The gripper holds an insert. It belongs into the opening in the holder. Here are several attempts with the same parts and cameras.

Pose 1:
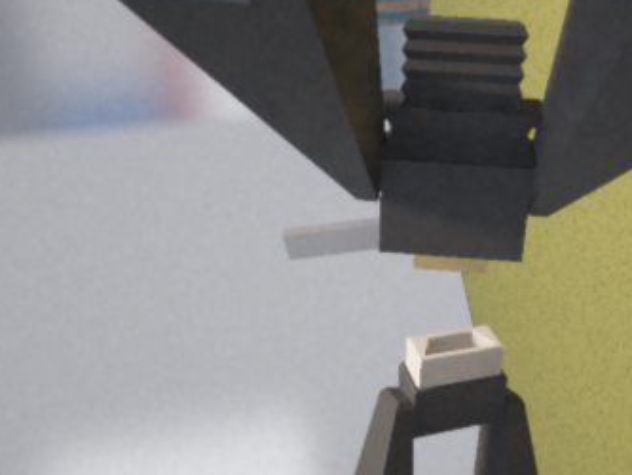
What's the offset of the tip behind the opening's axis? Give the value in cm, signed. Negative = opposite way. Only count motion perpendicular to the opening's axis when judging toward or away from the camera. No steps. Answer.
-0.3
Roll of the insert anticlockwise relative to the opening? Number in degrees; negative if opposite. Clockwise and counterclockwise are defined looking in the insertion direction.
-23
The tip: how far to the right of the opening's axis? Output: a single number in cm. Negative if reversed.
-0.3
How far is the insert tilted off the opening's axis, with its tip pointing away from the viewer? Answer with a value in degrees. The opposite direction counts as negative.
-4
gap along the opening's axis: 2.3 cm

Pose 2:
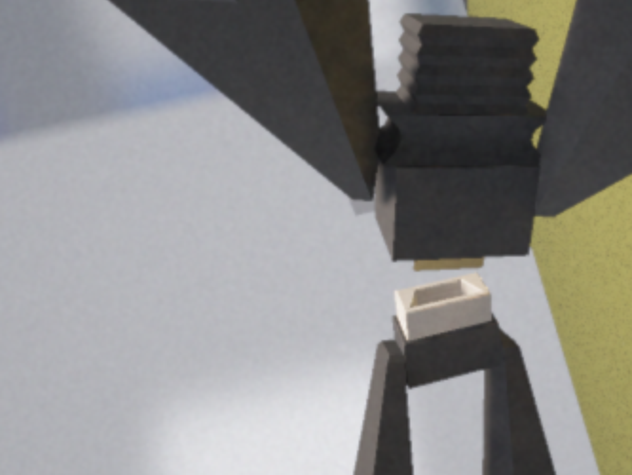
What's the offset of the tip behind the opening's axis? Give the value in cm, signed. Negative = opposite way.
-0.6
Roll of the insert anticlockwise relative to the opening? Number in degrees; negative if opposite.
-3
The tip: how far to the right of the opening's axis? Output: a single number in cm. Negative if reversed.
0.1
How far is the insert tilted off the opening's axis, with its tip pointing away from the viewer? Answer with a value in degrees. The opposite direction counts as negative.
-6
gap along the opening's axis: 1.2 cm

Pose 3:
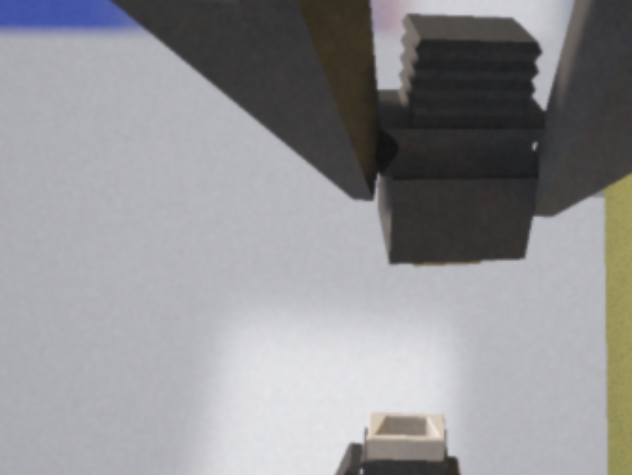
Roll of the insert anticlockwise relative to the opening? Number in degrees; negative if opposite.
9
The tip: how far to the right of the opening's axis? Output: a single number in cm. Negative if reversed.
0.6
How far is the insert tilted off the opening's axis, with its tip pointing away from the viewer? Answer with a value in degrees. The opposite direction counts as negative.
0
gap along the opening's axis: 6.1 cm

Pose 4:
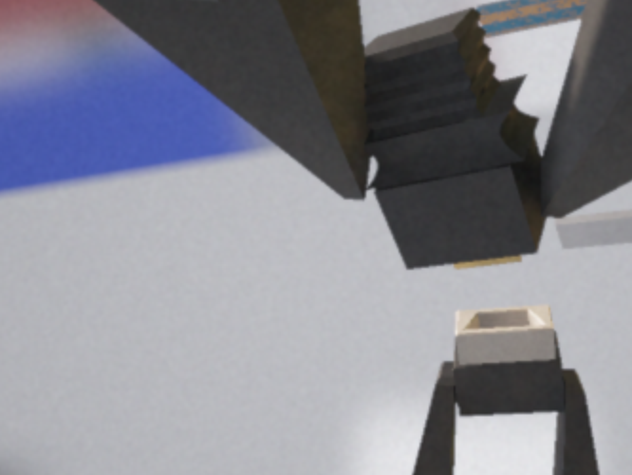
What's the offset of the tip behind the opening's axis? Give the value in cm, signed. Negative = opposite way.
0.7
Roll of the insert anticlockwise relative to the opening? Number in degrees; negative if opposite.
-14
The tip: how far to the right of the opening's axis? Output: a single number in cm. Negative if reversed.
-0.2
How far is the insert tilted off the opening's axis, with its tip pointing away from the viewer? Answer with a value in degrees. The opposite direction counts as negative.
3
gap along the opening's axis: 1.2 cm

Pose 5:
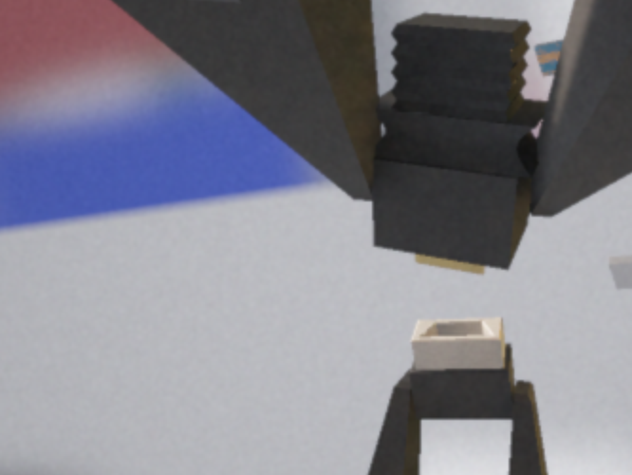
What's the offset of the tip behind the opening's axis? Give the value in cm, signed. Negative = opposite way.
-0.4
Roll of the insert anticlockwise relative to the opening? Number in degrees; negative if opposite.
-9
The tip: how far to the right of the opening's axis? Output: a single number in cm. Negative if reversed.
0.1
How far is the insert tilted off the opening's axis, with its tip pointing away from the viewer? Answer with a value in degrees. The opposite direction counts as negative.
4
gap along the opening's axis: 2.0 cm

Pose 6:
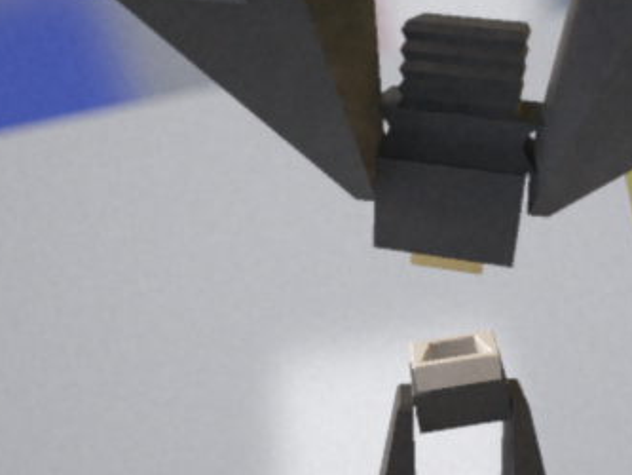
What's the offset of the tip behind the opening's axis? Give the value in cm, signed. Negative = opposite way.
-0.2
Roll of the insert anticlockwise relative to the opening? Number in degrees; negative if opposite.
-16
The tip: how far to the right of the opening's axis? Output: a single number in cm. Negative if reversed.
0.1
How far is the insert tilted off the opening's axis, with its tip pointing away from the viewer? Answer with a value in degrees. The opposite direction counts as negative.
-8
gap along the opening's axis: 2.8 cm

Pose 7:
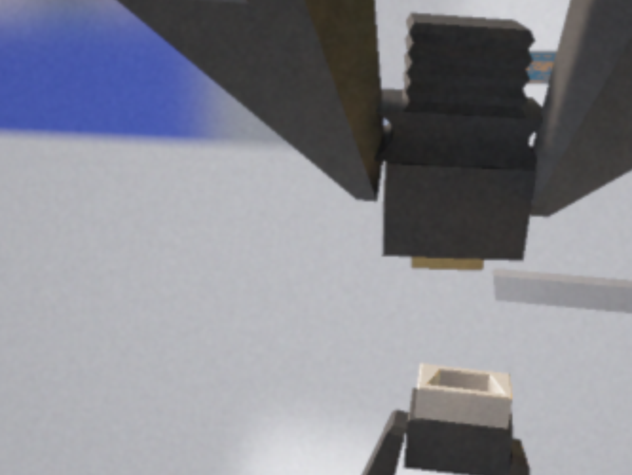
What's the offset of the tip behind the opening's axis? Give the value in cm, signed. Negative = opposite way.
0.8
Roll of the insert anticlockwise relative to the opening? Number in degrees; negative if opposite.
7
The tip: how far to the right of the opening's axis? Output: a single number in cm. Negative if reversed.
-0.8
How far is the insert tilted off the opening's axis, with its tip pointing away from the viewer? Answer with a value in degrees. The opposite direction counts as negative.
1
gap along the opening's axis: 2.7 cm

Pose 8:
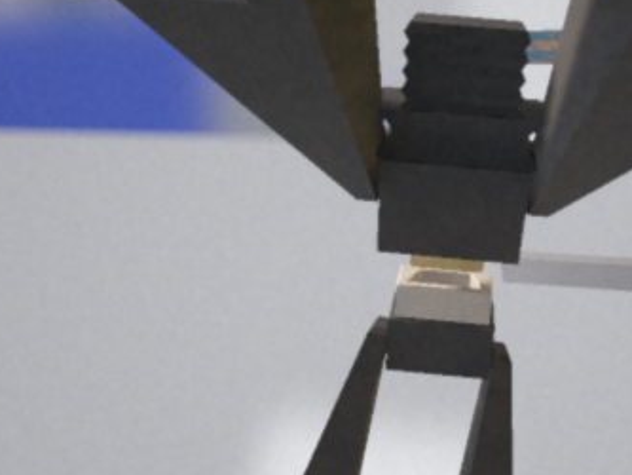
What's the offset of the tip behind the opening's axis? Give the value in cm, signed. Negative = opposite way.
0.0
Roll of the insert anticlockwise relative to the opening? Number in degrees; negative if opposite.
0
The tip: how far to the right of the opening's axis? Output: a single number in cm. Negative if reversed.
0.0
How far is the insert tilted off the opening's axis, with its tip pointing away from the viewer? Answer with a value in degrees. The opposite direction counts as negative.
0
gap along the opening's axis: 0.4 cm
